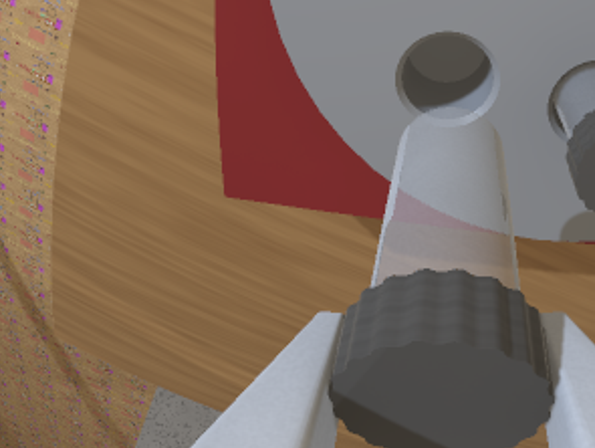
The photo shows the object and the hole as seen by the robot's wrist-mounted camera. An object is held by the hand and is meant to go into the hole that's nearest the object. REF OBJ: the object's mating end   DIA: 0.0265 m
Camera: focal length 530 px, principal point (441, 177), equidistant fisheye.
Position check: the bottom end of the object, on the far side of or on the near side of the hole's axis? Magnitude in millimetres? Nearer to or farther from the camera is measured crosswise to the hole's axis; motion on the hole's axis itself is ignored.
Far side, 0.1 mm
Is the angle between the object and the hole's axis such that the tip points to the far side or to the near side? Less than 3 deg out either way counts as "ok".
ok
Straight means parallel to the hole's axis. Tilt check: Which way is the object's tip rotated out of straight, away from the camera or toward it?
The tip is rotated 1.6° away from the camera.
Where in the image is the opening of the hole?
(447, 81)
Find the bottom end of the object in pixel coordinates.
(450, 152)
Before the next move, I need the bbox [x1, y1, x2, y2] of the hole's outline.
[401, 37, 494, 122]
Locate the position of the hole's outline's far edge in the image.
(449, 122)
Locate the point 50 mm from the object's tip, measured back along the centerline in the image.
(445, 295)
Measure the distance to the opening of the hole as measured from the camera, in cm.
17.3 cm
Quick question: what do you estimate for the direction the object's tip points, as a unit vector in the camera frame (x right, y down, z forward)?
[0.03, -0.54, 0.84]
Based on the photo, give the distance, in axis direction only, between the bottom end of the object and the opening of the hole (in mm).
44.1 mm
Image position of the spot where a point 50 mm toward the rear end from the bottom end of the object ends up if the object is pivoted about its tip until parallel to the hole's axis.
(455, 300)
